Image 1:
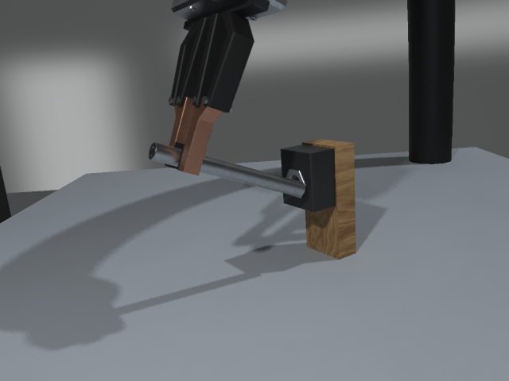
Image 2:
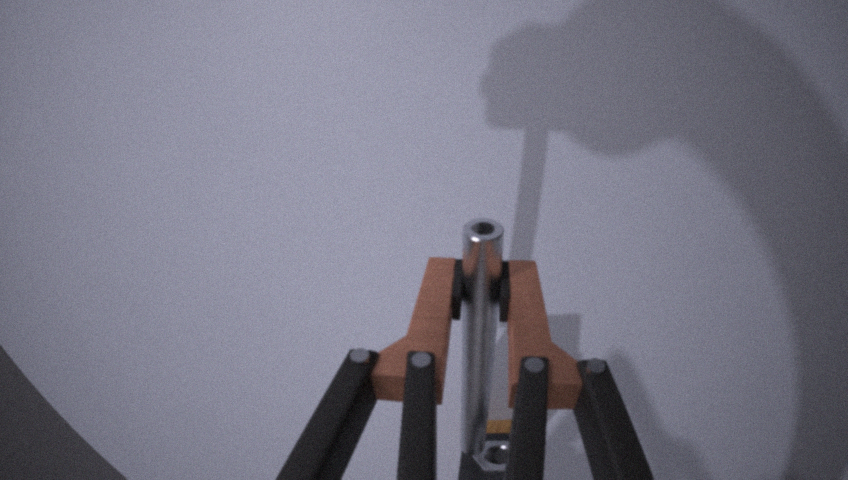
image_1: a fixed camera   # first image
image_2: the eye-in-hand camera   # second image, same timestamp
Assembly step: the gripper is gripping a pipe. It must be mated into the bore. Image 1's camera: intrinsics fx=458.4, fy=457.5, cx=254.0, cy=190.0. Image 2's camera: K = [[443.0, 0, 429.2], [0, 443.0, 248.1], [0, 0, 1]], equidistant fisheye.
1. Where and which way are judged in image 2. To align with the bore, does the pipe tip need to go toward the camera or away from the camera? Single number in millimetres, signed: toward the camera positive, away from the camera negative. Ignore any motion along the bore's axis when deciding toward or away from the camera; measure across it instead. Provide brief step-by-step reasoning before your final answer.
Image 2: tip at x=472, y=444, bore at x=499, y=454
Image 1: tip at x=300, y=189, bore at x=294, y=183
Let g be the gap along the axis, d the offset away from image 2's camera, and s the offset to the right in image 2
s ≈ -12.5 mm
In image 2 it looks 4.6 mm out along the axis: 0.77 g + 0.64 d + 0.02 s = 4.6
In image 1 it looks 5.4 mm across the axis (down is positive): 0.96 d - 0.28 s = 5.4
Solving: g = 4.7 mm, d = 2.0 mm
Answer: 2.0
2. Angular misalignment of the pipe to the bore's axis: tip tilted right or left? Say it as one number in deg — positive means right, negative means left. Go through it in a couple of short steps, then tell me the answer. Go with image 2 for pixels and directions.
Tip at x=472, y=444
50 mm back along its center line: x=476, y=383
If it were straight, that would be at x=470, y=352
The difference has a component of 6.6 px right
At about 2.48 px/mm, that's 6.6 / 2.48 = 2.7 mm
Its back end leans asin(2.7 / 50) = 3° that way, so its tip points left
Answer: -3
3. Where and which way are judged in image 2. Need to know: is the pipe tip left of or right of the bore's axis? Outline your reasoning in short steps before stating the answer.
Tip at x=472, y=444, bore at x=499, y=454
Gap along the axis ≈ 4.8 mm
Pushed straight in, it lands at x=472, y=452
Its miss has a component of 26.5 px left
Scale that way ≈ 2.11 px/mm
Offset = 26.5 / 2.11 = 12.6 mm
Answer: left
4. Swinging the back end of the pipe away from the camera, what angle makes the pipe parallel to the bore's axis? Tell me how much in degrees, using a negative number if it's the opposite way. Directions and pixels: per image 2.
23
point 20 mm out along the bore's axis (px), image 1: x=274, y=188
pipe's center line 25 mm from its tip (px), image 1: x=274, y=182
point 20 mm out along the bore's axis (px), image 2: x=499, y=421
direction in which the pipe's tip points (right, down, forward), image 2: [0.04, 0.81, 0.59]
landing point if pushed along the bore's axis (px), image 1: x=305, y=188
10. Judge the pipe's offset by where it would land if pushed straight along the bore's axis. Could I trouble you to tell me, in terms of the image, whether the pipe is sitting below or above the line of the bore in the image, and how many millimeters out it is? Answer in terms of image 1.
Below, 5.5 mm
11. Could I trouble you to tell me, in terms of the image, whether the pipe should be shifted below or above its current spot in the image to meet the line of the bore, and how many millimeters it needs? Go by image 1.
Above, 5.5 mm
